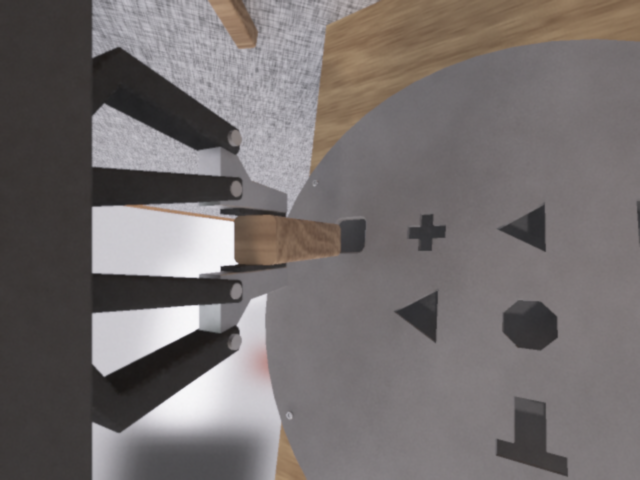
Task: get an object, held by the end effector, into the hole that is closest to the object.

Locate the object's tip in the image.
(325, 239)
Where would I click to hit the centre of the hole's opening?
(349, 234)
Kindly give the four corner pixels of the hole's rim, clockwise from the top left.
(336, 219), (365, 217), (363, 251), (333, 252)
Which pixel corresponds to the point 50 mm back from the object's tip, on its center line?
(281, 239)
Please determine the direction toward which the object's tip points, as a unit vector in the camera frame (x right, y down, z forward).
[0.36, 0.00, 0.93]
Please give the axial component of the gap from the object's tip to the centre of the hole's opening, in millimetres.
11.2 mm
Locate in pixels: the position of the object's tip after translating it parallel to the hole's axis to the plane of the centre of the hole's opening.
(336, 244)
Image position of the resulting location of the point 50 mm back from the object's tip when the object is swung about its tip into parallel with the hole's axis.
(256, 214)
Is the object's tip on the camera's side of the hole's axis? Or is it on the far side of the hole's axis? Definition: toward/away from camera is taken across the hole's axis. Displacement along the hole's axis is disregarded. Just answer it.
far side
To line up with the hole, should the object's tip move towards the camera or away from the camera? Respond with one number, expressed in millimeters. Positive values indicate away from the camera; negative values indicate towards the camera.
-5.4
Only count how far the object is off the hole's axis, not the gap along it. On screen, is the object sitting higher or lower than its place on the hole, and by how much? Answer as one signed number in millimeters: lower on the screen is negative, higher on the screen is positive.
-7.3 mm
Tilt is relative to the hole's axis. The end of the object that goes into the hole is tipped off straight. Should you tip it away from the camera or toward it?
toward
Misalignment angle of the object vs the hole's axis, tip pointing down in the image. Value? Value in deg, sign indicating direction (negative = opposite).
-6
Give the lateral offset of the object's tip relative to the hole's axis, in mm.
9.1 mm
